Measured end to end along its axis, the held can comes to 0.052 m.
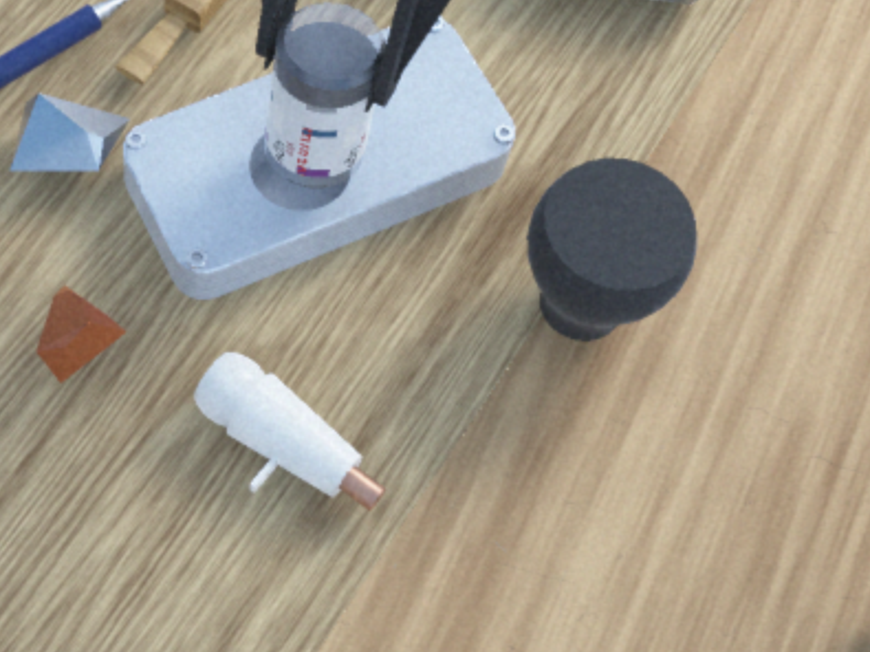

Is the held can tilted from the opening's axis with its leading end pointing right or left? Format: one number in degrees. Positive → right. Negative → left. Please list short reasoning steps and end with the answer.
Leading end at [313, 150]
50 mm back along its center line: [330, 46]
If it were straight, that would be at [326, 55]
The difference has a component of 3.5 px right
At about 3.69 px/mm, that's 3.5 / 3.69 = 0.9 mm
Its upper end leans asin(0.9 / 50) = 1° that way, so its leading end points left
Answer: -1
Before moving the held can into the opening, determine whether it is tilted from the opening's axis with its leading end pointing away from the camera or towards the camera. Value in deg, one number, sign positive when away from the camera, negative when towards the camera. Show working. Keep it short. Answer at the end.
Leading end at [313, 150]
50 mm back along its center line: [330, 46]
If it were straight, that would be at [326, 55]
The difference has a component of 10.0 px away from the camera
At about 3.07 px/mm, that's 10.0 / 3.07 = 3.3 mm
Its upper end leans asin(3.3 / 50) = 4° that way, so its leading end points towards the camera
Answer: -4
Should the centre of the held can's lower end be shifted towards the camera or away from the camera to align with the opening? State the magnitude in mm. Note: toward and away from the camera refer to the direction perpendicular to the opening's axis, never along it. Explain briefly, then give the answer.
Leading end at [313, 150], opening at [300, 165]
Gap along the axis ≈ 11.3 mm
Pushed straight in, it lands at [311, 169]
Its miss has a component of 1.8 px towards the camera
Scale that way ≈ 2.85 px/mm
Offset = 1.8 / 2.85 = 0.6 mm
Answer: away, 0.6 mm
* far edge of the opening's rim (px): [305, 122]
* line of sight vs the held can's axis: 35°
